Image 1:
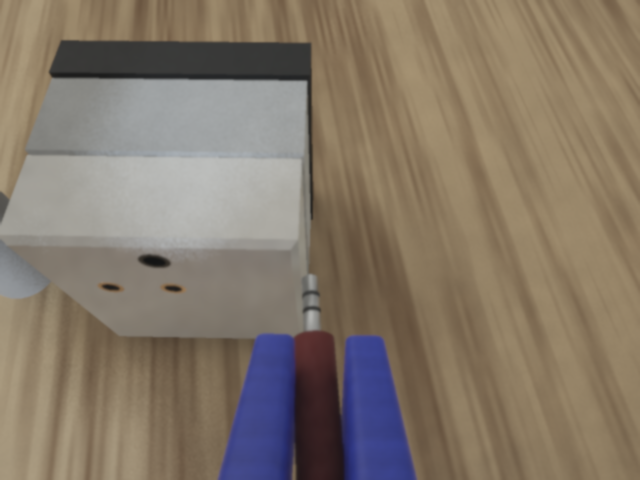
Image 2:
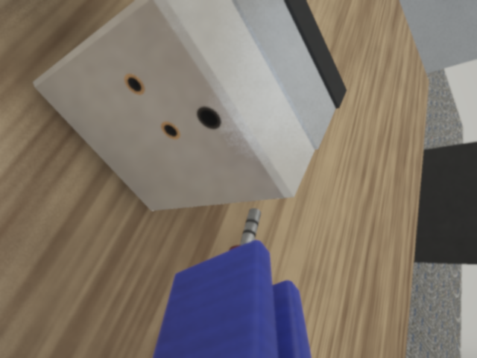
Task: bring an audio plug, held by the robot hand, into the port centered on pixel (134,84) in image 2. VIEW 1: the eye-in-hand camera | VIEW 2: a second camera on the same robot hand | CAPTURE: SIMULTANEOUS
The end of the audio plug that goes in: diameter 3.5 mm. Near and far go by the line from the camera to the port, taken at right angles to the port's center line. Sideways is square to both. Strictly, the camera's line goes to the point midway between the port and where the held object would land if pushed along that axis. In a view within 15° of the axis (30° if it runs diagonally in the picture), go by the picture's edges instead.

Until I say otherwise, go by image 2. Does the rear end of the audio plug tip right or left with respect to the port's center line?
Right
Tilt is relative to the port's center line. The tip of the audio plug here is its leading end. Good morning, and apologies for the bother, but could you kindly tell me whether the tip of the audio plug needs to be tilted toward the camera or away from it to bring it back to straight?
Toward
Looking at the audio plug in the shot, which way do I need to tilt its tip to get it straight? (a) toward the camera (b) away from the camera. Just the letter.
a
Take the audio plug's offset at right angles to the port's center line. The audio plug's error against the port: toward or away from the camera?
Away
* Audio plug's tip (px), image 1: (310, 277)
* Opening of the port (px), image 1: (111, 287)
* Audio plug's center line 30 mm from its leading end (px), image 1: (318, 428)
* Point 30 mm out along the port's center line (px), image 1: (76, 433)
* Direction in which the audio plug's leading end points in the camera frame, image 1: [-0.05, -0.79, 0.62]
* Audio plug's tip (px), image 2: (255, 210)
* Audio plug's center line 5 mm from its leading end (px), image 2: (251, 225)
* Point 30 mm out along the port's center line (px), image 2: (39, 172)
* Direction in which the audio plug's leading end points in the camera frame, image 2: [0.24, -0.71, 0.66]
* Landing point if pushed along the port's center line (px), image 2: (255, 209)
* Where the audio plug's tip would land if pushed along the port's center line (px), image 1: (310, 275)
